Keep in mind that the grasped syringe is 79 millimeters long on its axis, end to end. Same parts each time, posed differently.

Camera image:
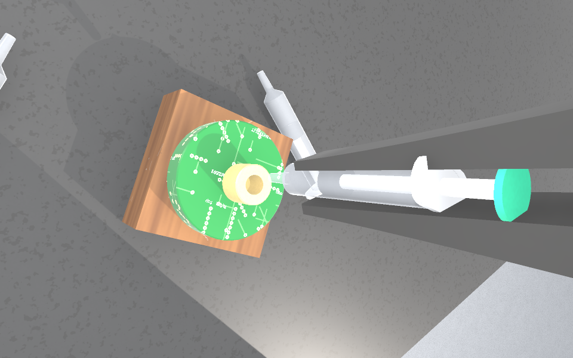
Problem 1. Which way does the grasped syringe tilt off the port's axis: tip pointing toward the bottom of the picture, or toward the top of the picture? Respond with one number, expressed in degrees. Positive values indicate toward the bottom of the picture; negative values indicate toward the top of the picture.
+1
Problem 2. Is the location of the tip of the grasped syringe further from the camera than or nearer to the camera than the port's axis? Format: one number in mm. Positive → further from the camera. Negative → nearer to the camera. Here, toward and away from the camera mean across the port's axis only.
+2
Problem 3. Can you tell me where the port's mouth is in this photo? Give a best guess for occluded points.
(254, 184)
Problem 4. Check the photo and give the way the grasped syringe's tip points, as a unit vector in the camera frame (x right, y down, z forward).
[-0.62, -0.04, 0.79]

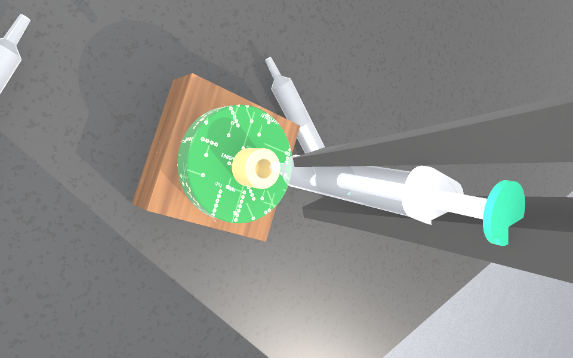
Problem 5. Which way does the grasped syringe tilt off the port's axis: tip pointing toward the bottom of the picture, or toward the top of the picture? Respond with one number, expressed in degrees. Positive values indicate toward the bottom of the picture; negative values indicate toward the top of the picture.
-4
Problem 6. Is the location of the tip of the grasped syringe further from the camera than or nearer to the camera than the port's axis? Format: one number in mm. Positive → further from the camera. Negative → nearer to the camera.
-1
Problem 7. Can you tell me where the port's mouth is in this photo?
(263, 168)
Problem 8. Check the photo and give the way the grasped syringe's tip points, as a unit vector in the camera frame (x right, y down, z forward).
[-0.58, -0.14, 0.80]

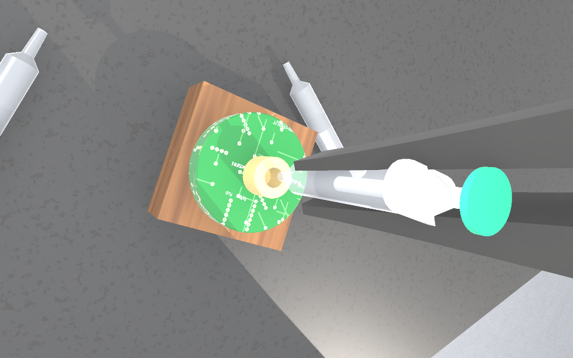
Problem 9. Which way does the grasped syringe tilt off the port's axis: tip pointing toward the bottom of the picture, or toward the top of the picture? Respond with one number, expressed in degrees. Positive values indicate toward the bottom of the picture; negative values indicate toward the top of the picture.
+1
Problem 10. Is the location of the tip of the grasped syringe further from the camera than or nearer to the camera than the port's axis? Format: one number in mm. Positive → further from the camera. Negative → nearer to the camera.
+1
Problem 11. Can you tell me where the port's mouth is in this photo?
(273, 177)
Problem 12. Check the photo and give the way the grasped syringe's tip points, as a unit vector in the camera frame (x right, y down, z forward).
[-0.48, -0.07, 0.88]

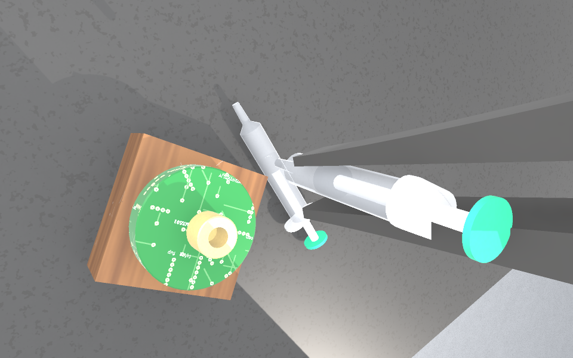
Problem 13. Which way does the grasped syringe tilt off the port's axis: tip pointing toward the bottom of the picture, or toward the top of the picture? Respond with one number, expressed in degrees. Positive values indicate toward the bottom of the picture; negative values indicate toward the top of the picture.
-5
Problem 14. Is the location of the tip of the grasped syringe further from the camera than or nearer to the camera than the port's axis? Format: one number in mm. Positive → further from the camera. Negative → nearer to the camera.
+10
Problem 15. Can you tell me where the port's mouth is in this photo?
(218, 237)
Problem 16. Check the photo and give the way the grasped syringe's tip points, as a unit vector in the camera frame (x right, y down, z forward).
[-0.50, -0.19, 0.84]

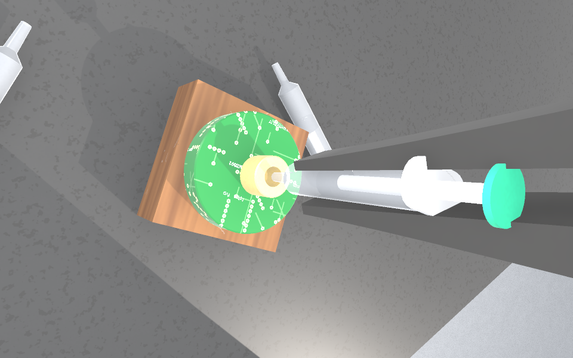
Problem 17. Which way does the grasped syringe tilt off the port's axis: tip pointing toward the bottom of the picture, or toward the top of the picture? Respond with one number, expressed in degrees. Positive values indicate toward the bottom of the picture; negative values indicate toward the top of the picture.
0
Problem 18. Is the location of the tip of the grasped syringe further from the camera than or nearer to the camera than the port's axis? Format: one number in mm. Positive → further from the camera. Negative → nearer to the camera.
0
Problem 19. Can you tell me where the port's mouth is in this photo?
(273, 176)
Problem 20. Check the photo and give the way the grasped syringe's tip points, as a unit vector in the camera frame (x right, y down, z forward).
[-0.57, -0.05, 0.82]

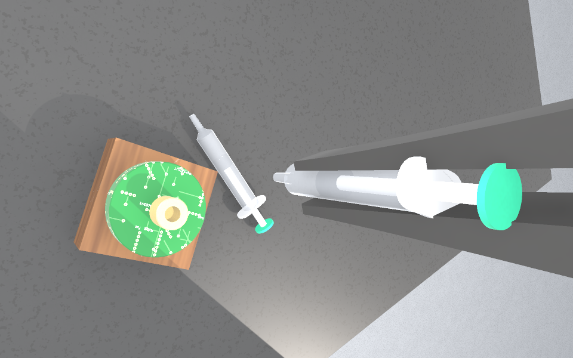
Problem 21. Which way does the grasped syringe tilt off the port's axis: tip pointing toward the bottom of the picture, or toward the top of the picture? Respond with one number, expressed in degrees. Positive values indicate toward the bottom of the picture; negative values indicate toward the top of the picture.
0
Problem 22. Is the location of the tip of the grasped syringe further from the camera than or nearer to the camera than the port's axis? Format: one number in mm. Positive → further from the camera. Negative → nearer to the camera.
+12
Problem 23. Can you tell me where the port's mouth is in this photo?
(172, 214)
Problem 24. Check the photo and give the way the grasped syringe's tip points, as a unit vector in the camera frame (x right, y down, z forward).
[-0.54, -0.05, 0.84]

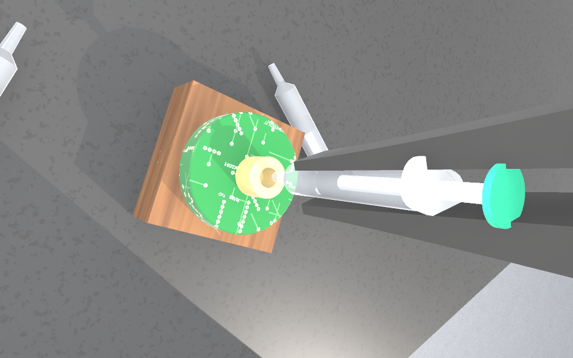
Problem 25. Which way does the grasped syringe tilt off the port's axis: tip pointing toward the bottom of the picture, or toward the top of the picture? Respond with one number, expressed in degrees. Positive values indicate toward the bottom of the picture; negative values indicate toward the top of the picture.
0
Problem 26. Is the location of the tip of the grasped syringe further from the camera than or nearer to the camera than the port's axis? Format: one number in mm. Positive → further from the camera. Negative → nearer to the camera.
+1
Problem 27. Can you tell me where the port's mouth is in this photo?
(268, 177)
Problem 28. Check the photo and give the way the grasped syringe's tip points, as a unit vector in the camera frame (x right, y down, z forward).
[-0.56, -0.05, 0.82]
